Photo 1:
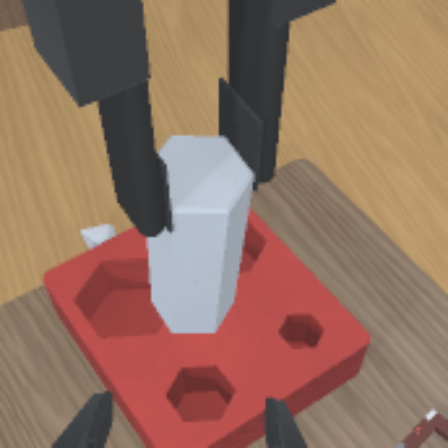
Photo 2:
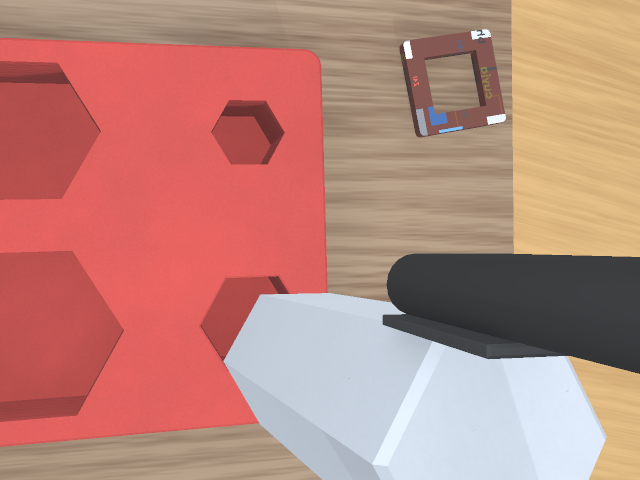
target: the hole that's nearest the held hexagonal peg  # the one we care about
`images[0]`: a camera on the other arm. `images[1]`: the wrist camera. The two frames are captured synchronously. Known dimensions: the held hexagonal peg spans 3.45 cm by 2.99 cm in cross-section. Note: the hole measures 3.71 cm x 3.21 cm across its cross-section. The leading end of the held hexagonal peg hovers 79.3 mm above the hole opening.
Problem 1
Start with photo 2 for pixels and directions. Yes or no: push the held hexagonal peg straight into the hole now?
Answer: No. Swing the held hexagonal peg's rear end 7° left, pivoting on its leading end. Move the held hexagonal peg 0.0013 m right and 0.0011 m down in the image. Then slide it straight in.
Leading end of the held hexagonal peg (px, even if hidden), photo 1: (192, 303)
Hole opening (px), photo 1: (200, 392)
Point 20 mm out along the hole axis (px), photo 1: (198, 374)
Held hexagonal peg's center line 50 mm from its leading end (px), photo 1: (196, 233)
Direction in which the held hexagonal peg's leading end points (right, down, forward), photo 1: [-0.07, 0.41, 0.91]
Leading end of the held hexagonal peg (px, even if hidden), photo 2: (294, 356)
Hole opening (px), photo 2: (253, 323)
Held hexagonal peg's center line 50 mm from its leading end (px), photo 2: (386, 399)
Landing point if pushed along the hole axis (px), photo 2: (250, 320)
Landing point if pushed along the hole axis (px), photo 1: (201, 389)
